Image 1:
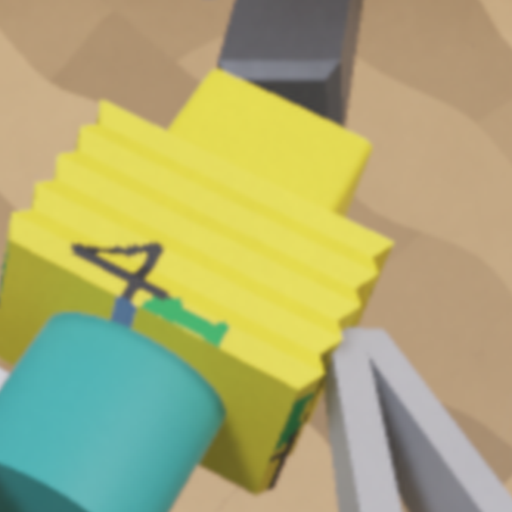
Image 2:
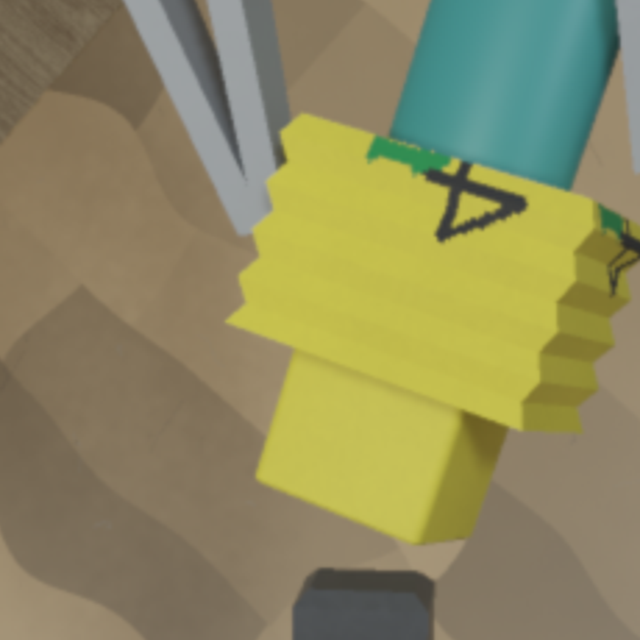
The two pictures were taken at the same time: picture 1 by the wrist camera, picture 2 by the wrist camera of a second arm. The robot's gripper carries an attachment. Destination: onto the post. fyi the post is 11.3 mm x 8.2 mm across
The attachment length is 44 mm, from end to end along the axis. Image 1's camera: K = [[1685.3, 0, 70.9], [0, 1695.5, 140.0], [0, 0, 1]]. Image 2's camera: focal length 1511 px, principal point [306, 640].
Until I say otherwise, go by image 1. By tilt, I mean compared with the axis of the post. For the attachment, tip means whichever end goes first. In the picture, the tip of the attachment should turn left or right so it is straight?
left

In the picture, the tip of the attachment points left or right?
right

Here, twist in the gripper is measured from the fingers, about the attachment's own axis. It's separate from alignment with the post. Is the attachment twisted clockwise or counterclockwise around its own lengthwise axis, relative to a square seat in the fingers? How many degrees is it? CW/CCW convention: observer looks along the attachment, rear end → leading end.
11.1 deg clockwise

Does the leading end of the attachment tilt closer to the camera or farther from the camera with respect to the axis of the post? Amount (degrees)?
11.4 deg closer

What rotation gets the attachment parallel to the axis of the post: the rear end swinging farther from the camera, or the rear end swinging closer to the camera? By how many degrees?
11.4 deg closer

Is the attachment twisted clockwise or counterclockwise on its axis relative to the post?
Clockwise

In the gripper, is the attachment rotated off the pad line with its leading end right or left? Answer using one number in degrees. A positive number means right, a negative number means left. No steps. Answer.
25.2

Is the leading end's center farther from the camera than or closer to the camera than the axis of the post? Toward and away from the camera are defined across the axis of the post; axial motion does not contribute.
Farther

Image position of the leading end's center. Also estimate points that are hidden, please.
[276, 152]

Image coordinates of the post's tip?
[279, 106]

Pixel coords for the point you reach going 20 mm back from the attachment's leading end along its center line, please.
[181, 298]

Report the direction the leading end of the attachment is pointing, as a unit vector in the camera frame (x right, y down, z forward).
[0.47, -0.59, 0.66]

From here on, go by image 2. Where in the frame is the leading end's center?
[364, 509]

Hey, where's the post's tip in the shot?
[365, 579]

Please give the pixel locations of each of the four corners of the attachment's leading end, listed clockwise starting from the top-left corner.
[250, 479], [317, 476], [473, 539], [417, 547]

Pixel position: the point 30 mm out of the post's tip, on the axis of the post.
[365, 212]

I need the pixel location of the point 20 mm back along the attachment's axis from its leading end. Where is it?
[440, 276]

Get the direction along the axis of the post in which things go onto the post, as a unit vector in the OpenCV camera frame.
[0.01, 0.93, 0.35]

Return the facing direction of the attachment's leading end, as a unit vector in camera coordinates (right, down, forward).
[-0.30, 0.92, 0.26]

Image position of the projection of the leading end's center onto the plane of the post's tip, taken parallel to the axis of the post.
[364, 574]

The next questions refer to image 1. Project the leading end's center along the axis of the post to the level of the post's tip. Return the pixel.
[283, 120]

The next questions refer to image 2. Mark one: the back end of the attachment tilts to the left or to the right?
right
